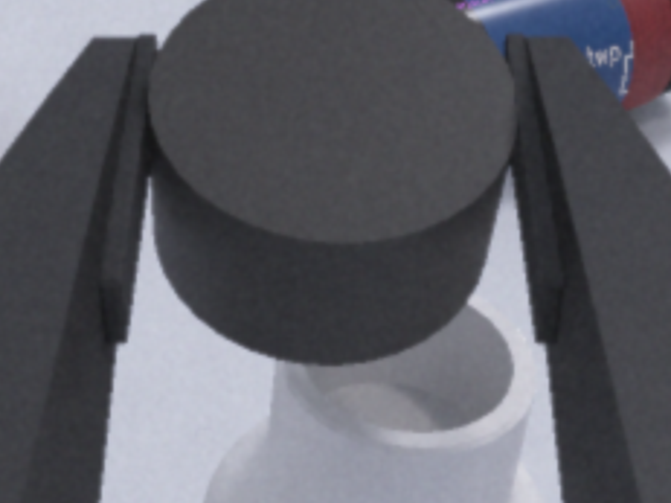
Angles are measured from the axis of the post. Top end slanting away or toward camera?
toward
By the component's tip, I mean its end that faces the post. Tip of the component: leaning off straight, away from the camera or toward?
Away
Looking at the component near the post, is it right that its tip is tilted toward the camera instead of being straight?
No
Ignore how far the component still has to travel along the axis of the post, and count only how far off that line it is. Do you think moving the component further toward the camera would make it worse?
Yes
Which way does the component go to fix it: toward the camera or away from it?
Away from the camera, 1.6 mm.
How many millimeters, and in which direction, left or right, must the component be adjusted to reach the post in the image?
10.0 mm, right
